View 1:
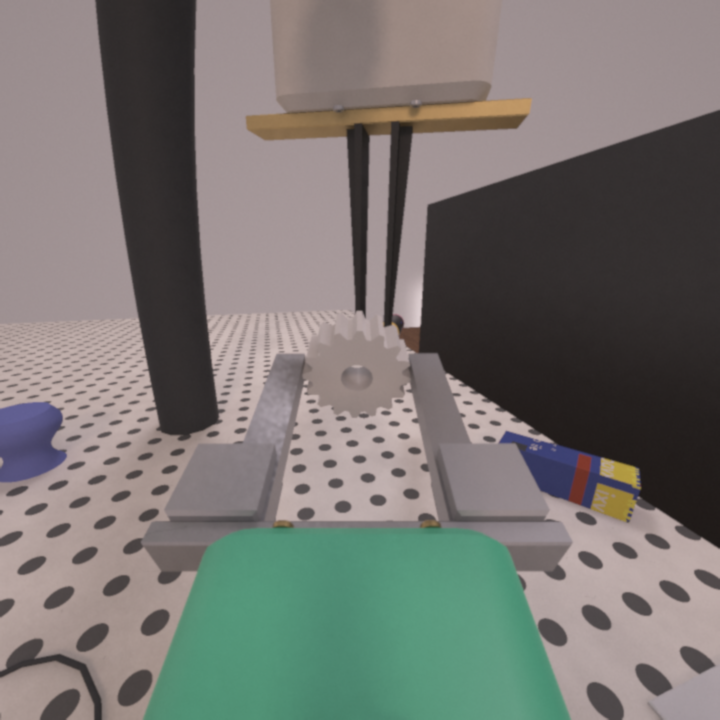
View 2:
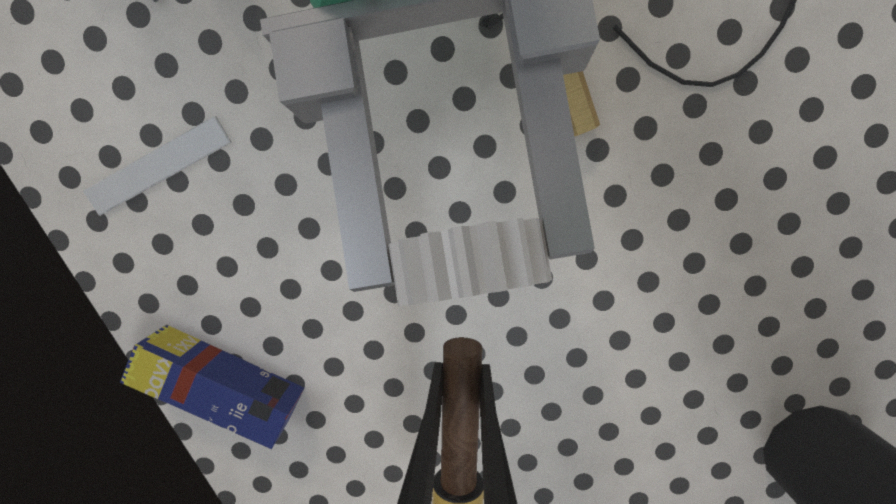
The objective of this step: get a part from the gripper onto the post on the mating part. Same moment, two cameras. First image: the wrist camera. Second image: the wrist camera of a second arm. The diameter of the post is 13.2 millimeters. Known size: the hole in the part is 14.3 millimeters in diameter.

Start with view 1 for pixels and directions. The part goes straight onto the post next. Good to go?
Not yet. Swing the part's back end 11° left and 21° up in the image, pivoting on its leading end. Shift the part 0.0030 m right and 0.0040 m down in the image. Then guide it straight on.
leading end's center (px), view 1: (356, 355)
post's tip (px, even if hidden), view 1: (369, 355)
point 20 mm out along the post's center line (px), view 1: (363, 363)
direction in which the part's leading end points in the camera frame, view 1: [0.00, -0.56, 0.83]
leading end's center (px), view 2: (474, 292)
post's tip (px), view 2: (462, 346)
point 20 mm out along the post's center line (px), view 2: (464, 291)
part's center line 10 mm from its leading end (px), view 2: (469, 261)
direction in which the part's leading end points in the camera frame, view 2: [0.16, 0.98, -0.06]
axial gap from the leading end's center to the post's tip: 0.0212 m
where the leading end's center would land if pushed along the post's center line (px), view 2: (472, 352)
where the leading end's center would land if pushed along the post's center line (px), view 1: (364, 348)
